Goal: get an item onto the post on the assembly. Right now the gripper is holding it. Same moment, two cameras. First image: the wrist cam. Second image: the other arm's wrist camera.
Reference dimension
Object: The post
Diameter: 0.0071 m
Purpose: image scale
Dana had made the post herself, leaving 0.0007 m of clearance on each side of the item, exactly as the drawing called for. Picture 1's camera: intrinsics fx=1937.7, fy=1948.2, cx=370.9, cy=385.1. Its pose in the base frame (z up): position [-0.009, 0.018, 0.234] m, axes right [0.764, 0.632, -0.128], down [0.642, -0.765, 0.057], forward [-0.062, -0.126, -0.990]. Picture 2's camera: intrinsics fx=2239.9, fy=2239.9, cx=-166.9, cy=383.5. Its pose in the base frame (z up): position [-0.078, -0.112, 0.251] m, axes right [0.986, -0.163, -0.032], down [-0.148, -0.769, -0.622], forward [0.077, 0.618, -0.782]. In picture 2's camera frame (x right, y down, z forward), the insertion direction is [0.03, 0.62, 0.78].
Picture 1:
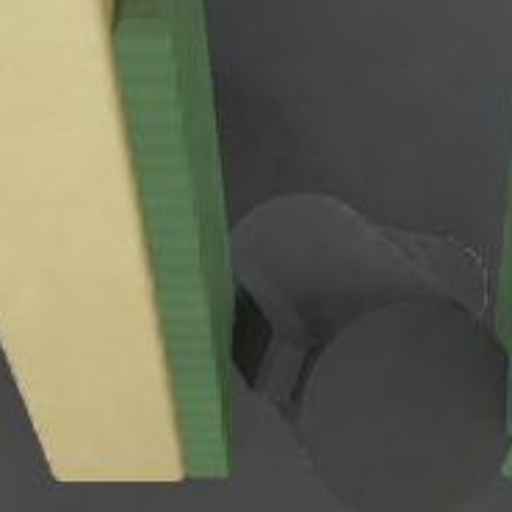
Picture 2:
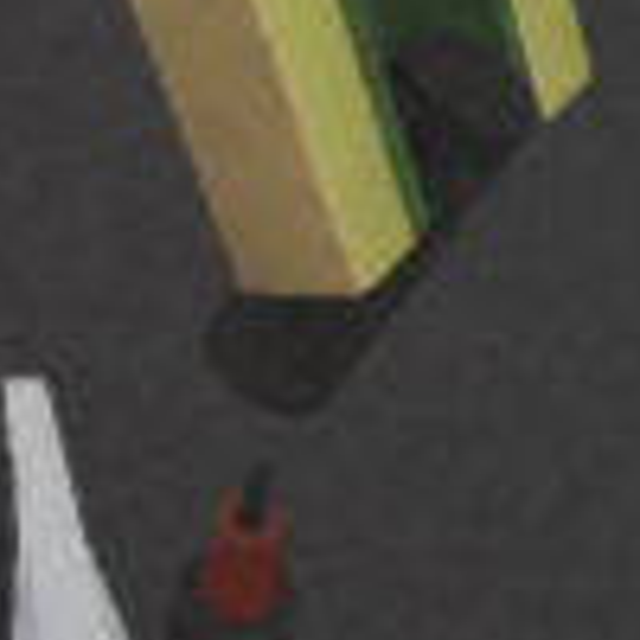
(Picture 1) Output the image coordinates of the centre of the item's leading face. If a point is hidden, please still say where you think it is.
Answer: (300, 279)
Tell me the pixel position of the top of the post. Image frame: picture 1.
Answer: (332, 296)
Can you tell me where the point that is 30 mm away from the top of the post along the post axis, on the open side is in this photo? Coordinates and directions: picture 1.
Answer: (260, 302)
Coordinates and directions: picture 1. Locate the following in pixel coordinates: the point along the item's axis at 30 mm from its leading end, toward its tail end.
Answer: (398, 397)
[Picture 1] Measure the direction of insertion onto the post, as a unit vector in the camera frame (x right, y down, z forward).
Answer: [0.13, -0.06, 0.99]
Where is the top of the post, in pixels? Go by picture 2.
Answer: (260, 468)
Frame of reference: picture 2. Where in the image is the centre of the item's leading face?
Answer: (265, 367)
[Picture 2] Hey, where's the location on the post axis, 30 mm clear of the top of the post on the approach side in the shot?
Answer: (304, 248)
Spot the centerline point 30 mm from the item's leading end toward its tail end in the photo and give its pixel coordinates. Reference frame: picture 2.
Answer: (450, 108)
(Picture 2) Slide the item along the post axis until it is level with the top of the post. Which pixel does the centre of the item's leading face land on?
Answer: (247, 462)
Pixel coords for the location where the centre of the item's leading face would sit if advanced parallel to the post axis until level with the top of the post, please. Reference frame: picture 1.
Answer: (330, 279)
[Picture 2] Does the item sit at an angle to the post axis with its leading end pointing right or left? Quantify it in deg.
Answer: Left, 20°
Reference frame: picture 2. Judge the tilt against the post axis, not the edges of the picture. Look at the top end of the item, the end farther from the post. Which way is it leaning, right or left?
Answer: Right
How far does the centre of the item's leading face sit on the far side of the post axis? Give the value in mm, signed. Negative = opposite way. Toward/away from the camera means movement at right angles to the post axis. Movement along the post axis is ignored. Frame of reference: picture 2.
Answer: 0.4
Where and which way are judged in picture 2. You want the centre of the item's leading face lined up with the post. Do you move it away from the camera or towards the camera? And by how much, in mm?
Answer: Towards, 0.4 mm
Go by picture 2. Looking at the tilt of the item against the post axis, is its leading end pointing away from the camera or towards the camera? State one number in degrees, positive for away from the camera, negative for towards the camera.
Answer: -13
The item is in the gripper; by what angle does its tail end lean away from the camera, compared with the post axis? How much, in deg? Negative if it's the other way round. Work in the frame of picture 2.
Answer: 13
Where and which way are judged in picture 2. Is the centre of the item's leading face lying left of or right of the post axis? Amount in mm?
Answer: Left, 1.3 mm
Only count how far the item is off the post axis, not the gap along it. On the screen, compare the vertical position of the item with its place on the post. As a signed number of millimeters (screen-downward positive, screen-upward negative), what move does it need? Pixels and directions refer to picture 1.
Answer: +1.3 mm
